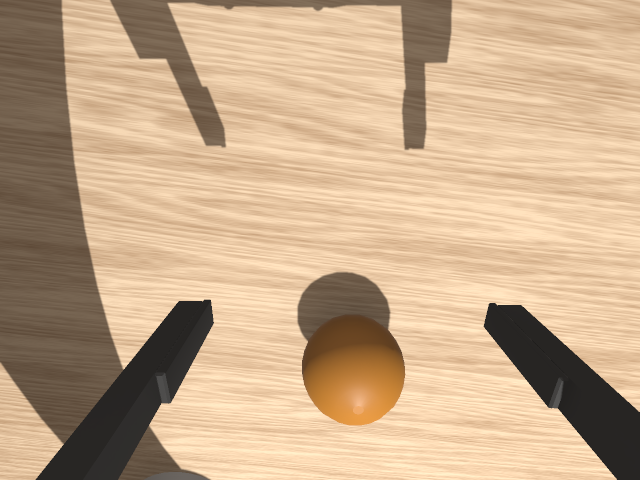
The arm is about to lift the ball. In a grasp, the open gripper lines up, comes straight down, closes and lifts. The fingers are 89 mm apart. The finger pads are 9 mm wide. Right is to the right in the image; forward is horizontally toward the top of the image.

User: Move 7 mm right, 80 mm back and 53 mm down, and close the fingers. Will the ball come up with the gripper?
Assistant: Yes
